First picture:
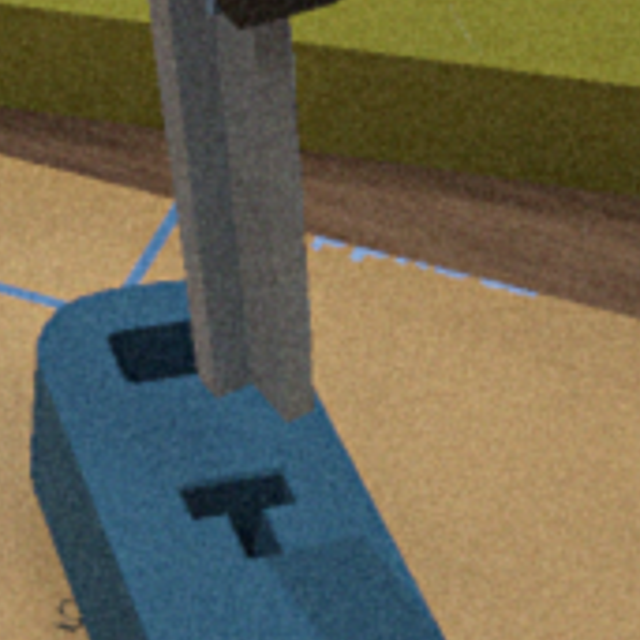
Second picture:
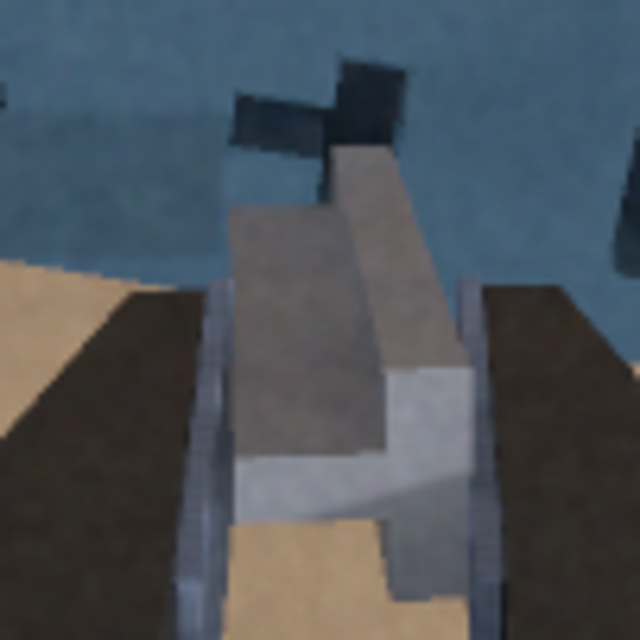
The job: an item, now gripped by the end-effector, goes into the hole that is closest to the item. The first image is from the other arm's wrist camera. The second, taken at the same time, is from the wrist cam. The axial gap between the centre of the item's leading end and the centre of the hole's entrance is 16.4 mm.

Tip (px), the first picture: (273, 384)
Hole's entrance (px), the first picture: (248, 515)
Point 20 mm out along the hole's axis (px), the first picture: (279, 355)
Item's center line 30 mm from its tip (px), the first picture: (247, 108)
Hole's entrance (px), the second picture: (312, 135)
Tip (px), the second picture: (310, 227)
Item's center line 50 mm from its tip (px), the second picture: (339, 404)
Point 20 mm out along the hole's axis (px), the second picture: (306, 248)
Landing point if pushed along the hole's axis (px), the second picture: (314, 136)
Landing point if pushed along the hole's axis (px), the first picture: (248, 514)
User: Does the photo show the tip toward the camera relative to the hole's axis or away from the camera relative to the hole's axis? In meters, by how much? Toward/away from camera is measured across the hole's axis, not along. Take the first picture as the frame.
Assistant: Away, 0.0002 m
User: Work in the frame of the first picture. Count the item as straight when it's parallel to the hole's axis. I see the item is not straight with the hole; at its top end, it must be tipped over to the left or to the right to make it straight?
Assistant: It must be tipped to the right.
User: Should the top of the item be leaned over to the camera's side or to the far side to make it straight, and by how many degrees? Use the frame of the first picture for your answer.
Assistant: To the far side, 5.0 degrees.
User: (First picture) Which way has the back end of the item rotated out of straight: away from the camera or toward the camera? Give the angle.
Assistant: Toward the camera, 5.0°
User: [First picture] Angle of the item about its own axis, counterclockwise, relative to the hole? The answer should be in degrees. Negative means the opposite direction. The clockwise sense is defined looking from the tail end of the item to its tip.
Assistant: 11.1
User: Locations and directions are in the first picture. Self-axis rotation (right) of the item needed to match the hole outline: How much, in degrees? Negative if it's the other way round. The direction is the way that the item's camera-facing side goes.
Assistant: -11.1
